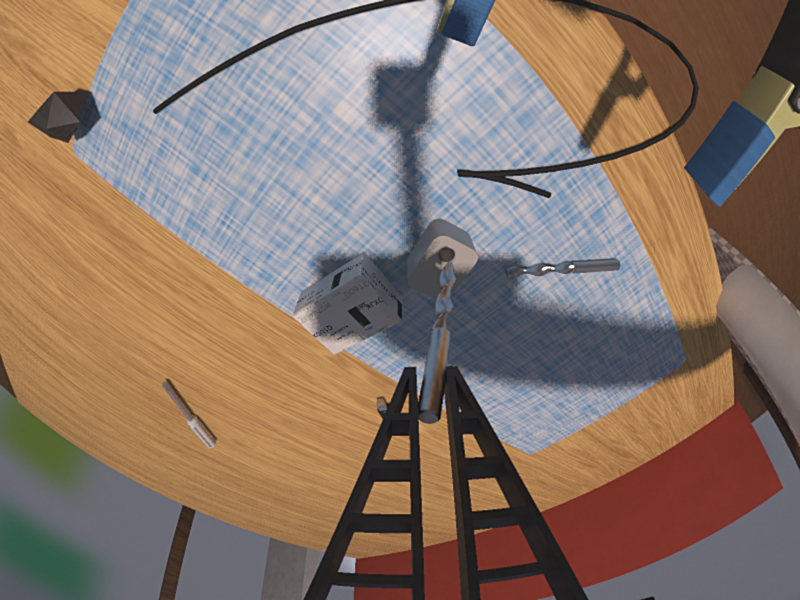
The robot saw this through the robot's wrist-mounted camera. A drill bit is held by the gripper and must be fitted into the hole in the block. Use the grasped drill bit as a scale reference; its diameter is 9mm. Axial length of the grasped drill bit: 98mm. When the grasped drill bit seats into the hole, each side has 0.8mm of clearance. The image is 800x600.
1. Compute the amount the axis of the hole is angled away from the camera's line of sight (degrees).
31 deg
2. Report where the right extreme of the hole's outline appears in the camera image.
(455, 253)
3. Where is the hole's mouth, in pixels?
(446, 255)
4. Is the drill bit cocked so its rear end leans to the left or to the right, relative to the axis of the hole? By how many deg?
left, 10 deg
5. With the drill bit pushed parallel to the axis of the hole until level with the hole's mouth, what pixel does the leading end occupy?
(445, 247)
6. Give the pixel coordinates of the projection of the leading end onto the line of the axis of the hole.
(451, 276)
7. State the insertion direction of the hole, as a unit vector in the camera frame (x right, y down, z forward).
[0.00, -0.61, 0.79]
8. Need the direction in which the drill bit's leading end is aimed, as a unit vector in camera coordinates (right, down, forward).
[0.18, -0.61, 0.77]
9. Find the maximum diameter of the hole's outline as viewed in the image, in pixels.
17 px
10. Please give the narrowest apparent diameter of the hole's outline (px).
14 px
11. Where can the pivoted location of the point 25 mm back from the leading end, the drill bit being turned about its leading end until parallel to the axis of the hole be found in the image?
(455, 294)
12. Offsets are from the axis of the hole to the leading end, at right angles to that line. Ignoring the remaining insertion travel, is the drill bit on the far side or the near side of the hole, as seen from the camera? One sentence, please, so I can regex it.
It is on the near side.
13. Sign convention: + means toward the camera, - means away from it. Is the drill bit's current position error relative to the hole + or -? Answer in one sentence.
The error is +.
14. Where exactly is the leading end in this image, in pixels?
(449, 267)
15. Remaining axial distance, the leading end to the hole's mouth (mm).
23.8 mm
